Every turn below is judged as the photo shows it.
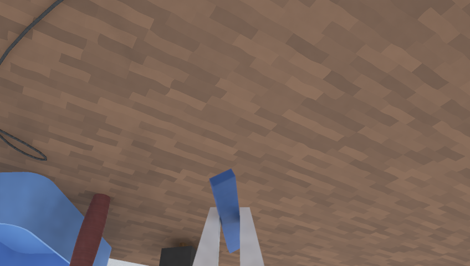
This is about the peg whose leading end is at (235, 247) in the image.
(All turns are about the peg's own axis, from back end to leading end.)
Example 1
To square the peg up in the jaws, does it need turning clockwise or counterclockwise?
clockwise
